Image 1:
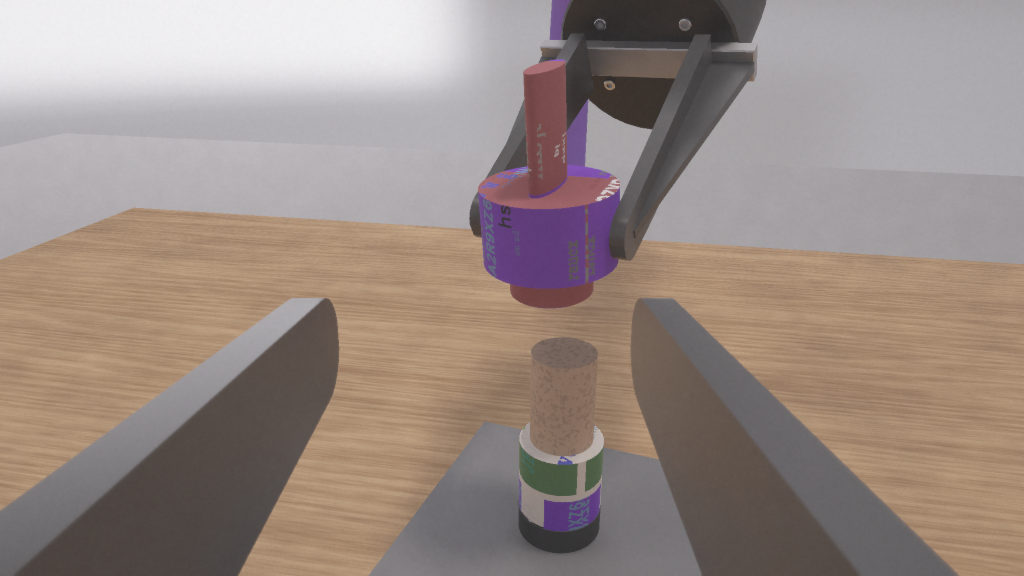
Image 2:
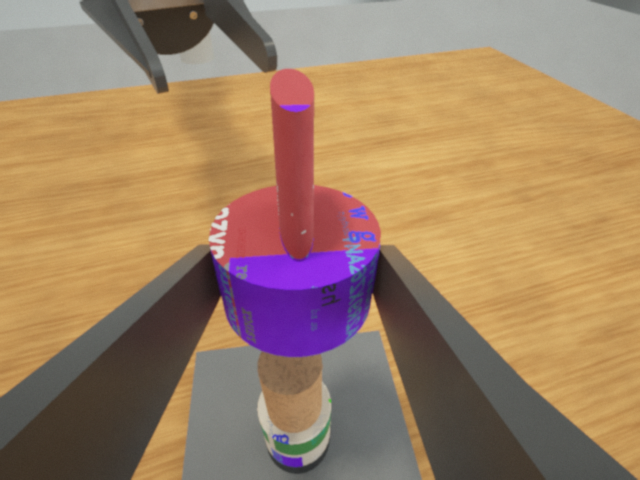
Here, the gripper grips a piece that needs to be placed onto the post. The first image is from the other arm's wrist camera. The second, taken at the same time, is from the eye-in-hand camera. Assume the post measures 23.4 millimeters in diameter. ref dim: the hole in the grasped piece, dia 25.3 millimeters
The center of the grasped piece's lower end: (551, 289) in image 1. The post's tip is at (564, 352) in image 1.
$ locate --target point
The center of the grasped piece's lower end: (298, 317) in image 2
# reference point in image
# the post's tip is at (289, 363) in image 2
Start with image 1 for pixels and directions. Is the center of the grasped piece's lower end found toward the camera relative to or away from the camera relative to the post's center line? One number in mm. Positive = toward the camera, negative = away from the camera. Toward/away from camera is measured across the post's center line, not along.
+1.1

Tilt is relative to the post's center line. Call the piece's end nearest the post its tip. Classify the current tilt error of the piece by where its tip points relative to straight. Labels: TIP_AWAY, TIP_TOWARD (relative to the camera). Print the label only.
TIP_AWAY

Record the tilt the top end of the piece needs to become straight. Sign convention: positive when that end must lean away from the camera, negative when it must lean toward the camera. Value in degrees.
4°

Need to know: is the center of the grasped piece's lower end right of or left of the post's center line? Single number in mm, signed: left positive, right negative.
+4.9

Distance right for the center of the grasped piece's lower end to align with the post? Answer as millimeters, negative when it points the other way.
+4.9
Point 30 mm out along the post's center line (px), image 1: (567, 272)
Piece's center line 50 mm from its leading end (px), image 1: (547, 141)
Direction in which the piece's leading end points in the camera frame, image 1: [0.04, 0.89, 0.44]
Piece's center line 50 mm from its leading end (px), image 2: (294, 181)
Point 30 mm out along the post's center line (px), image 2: (284, 314)
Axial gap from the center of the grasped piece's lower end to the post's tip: 24.2 mm
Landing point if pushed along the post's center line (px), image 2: (301, 355)
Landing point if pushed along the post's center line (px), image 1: (550, 353)

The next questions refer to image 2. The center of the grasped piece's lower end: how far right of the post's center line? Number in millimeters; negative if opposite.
+4.4

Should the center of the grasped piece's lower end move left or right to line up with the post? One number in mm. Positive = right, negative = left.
-4.4
